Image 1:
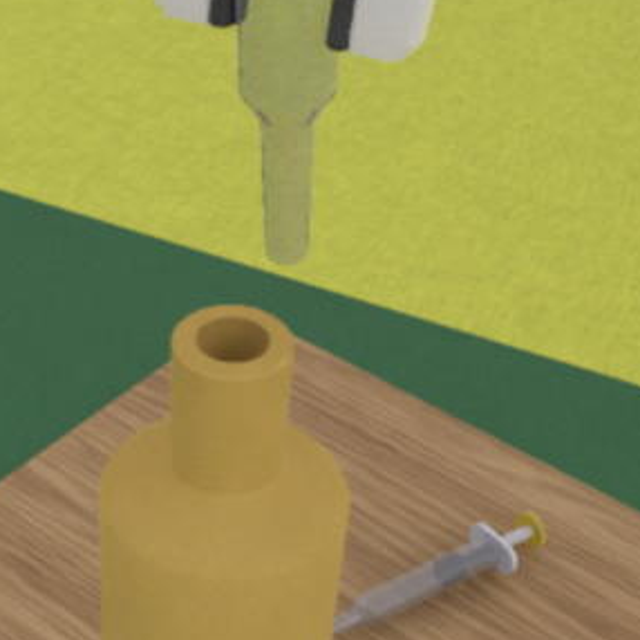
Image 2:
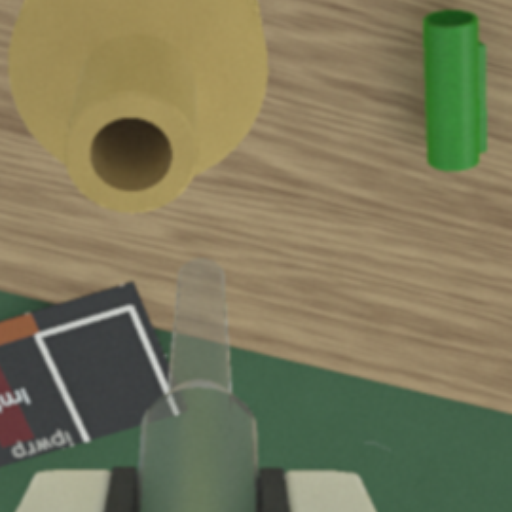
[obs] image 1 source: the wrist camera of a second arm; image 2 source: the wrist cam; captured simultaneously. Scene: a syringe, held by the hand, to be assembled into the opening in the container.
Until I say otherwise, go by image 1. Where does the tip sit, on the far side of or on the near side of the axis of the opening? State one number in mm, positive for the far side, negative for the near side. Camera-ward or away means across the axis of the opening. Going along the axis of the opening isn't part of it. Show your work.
Image 1: tip at (286, 251), opening at (232, 339)
Image 2: tip at (201, 276), opening at (131, 154)
Let g be the gap along the axis, d the offset away from image 1's camera, and s the offset to the right in image 1
s ≈ 5.4 mm
In image 1 it looks 9.6 mm out along the axis: 0.8 g + 0.6 d - 0.01 s = 9.6
In image 2 it looks 11.2 mm out along the axis: 0.43 g - 0.82 d - 0.38 s = 11.2
Solving: g = 17.4 mm, d = -7.1 mm
So: -7.1
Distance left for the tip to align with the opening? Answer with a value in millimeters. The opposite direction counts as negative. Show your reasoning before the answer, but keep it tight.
Tip at (286, 251), opening at (232, 339)
Gap along the axis ≈ 17.4 mm
Pushed straight in, it lands at (275, 379)
Its miss has a component of 45.8 px right
Scale that way ≈ 8.54 px/mm
Offset = 45.8 / 8.54 = 5.4 mm
So: 5.4
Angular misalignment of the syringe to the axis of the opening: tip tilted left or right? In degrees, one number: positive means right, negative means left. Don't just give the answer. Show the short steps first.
Tip at (286, 251)
20 mm back along its center line: (287, 89)
If it were straight, that would be at (301, 77)
The difference has a component of 13.2 px left
At about 10.29 px/mm, that's 13.2 / 10.29 = 1.3 mm
Its back end leans asin(1.3 / 20) = 4° that way, so its tip points right
So: 4
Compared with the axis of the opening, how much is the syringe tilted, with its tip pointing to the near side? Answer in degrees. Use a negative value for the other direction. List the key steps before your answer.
Tip at (286, 251)
20 mm back along its center line: (287, 89)
If it were straight, that would be at (301, 77)
The difference has a component of 11.4 px to the near side
At about 5.03 px/mm, that's 11.4 / 5.03 = 2.3 mm
Its back end leans asin(2.3 / 20) = 7° that way, so its tip points to the far side
So: -7
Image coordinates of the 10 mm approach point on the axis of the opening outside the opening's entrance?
(236, 268)
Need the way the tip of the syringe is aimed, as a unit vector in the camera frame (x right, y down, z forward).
[0.06, 0.62, 0.78]
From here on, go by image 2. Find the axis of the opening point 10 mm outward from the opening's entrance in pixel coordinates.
(127, 197)
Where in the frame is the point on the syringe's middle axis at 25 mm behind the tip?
(198, 471)
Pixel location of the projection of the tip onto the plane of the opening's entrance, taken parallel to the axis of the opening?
(199, 195)
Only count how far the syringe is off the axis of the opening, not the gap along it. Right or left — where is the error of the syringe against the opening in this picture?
Right
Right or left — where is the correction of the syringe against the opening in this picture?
Left
